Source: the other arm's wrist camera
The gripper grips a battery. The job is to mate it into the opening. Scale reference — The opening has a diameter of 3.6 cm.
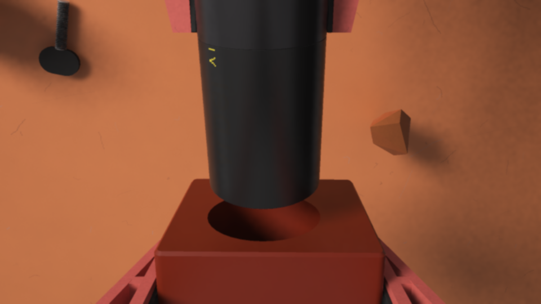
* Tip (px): (264, 178)
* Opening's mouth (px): (264, 214)
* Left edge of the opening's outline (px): (207, 214)
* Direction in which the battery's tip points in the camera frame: [0.01, 0.89, 0.46]
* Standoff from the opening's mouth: 13.6 mm
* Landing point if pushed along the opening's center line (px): (264, 219)
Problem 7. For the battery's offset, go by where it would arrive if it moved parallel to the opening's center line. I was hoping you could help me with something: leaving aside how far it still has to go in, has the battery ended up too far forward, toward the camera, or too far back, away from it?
forward
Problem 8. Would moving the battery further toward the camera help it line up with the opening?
No
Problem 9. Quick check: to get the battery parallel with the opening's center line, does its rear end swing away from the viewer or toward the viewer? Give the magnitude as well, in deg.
Away, 11°
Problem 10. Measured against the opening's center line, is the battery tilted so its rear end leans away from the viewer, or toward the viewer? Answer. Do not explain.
Toward
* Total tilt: 11°
